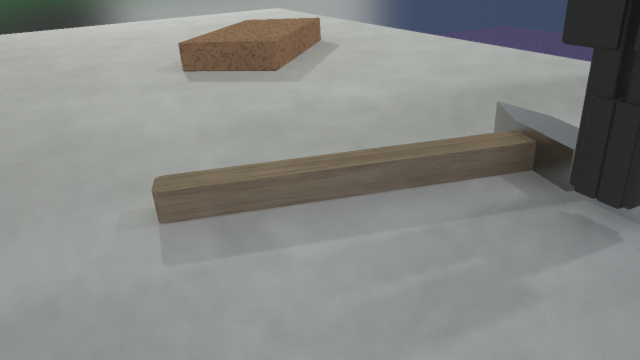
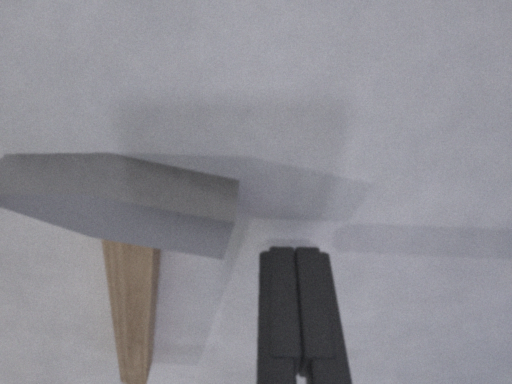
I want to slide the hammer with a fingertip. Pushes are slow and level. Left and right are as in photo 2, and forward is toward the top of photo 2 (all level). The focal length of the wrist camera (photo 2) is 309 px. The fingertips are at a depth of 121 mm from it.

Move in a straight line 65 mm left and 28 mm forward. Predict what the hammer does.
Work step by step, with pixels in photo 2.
The push goes from (292, 260) to (104, 206).
In photo 2, it goes mostly left.
The center of mass is at (138, 225). Projected to the push's height, it's at (136, 231).
The push's line passes above the center of mass.
Pushing left, above the center of mass, turns it counterclockwise.
Answer: It slides, and turns counterclockwise by about 30° (seen from above).
